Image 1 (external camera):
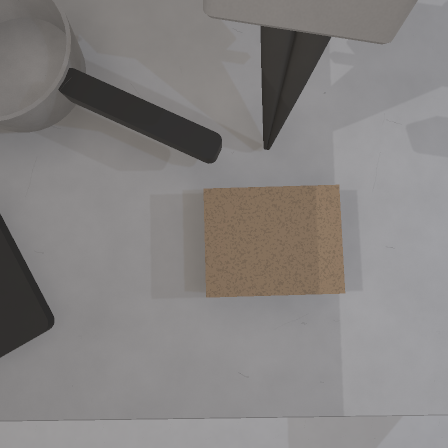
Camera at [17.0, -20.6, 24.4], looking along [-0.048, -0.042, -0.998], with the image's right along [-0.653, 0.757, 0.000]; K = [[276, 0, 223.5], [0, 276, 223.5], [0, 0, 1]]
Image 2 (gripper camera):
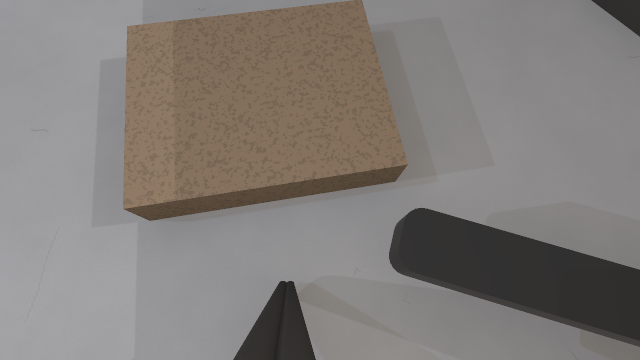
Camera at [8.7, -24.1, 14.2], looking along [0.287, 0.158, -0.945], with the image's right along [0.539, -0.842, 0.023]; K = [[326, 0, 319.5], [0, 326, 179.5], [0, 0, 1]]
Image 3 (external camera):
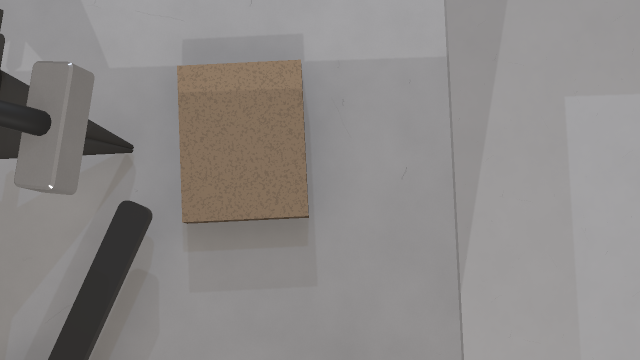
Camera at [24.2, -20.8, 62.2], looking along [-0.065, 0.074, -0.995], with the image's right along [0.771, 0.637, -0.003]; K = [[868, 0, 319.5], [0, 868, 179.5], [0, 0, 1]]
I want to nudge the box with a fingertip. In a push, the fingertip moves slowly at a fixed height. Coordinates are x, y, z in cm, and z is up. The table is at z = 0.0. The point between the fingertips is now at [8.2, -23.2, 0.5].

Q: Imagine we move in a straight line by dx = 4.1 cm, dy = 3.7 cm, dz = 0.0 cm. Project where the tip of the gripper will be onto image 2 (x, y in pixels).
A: [271, 161]

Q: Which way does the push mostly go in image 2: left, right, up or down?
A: up

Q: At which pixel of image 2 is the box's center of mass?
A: [261, 104]

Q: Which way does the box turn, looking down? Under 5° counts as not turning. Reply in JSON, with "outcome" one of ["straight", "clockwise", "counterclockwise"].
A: {"outcome": "straight"}
